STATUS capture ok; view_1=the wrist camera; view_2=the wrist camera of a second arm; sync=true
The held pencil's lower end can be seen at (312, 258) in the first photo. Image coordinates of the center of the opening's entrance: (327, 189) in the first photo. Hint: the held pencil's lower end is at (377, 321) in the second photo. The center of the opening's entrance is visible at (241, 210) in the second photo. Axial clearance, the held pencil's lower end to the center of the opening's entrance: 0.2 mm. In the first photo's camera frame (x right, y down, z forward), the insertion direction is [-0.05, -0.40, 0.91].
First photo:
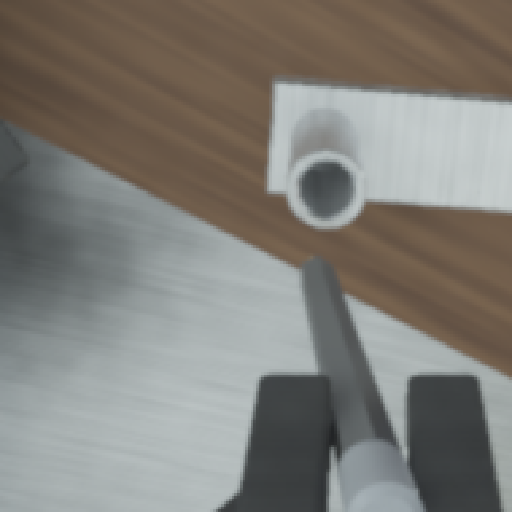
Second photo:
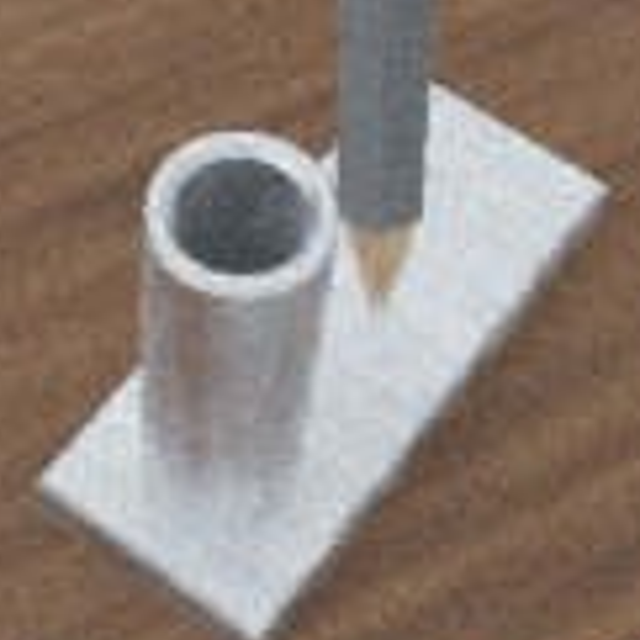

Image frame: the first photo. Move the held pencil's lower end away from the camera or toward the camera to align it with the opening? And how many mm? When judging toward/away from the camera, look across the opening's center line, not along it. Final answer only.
toward, 15.4 mm
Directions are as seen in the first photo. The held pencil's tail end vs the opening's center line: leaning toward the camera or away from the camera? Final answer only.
toward
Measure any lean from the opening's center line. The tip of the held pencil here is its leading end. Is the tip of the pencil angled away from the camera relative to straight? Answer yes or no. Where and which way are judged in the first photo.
yes
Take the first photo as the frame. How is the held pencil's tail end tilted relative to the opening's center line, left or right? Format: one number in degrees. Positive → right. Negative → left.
3
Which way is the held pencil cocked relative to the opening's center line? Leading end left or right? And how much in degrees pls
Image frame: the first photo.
left, 3 deg
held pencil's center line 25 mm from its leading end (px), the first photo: (319, 283)
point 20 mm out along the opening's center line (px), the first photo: (328, 215)
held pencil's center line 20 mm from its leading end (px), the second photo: (381, 166)
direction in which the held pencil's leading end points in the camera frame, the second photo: [0.04, 0.64, 0.77]
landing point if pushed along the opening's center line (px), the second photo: (376, 322)
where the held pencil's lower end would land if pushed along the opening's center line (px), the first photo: (312, 258)
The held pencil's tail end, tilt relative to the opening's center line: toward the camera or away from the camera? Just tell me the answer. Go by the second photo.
away
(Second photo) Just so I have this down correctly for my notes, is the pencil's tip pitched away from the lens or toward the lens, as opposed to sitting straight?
Toward
